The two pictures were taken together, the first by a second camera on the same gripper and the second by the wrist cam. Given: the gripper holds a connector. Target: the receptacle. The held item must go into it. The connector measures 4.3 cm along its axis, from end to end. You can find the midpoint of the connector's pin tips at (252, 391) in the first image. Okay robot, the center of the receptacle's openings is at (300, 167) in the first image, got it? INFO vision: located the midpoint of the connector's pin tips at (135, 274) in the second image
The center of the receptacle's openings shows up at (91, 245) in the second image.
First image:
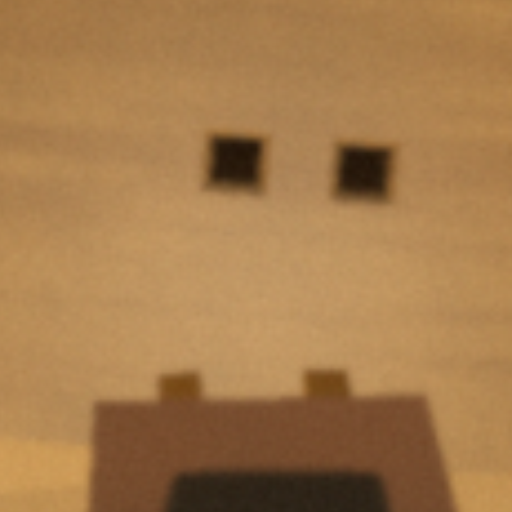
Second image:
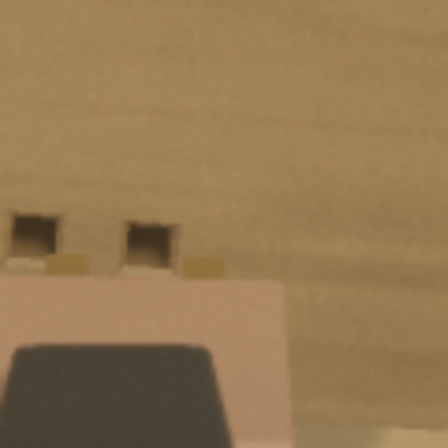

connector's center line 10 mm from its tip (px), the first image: (257, 443)
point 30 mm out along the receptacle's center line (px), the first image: (306, 285)
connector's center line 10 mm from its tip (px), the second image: (130, 322)
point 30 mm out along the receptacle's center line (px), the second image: (86, 378)
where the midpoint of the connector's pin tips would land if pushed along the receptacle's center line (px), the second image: (134, 156)
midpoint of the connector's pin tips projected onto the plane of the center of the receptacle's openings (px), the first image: (253, 265)
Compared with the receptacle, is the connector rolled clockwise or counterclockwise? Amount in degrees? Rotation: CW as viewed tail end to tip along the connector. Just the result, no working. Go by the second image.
4.7° counterclockwise
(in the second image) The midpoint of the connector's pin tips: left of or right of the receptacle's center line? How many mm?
4.2 mm right
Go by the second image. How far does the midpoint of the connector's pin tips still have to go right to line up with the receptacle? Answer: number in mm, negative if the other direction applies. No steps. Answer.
-4.2
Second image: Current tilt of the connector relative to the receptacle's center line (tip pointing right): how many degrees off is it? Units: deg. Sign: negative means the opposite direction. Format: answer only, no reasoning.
2.6
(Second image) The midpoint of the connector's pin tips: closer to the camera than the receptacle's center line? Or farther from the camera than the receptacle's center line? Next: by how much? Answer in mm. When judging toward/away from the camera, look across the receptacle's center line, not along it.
9.9 mm closer
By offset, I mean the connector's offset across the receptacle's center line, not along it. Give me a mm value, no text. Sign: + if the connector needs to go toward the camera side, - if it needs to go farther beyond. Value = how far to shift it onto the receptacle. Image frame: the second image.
-9.9
